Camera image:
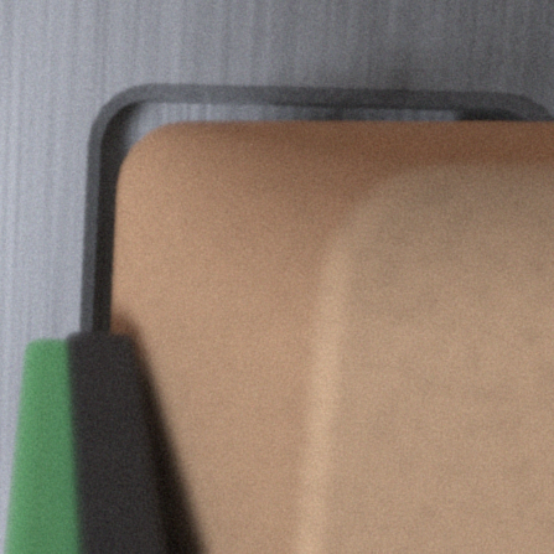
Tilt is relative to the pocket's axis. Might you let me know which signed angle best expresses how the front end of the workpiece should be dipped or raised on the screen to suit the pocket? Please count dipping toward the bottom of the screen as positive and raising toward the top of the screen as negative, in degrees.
+6°
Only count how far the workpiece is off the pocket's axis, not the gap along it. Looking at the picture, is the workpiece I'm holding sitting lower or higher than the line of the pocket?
lower
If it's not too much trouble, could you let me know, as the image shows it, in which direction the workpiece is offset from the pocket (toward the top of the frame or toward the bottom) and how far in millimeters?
Toward the bottom of the frame, 3 mm
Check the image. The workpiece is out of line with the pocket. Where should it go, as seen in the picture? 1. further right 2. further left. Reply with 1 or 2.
1
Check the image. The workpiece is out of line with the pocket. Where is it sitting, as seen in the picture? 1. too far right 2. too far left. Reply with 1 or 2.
2
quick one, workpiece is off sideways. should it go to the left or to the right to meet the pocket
to the right
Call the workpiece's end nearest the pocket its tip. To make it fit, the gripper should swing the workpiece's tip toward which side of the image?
Right
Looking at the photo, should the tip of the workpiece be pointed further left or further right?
It should be pointed further right.
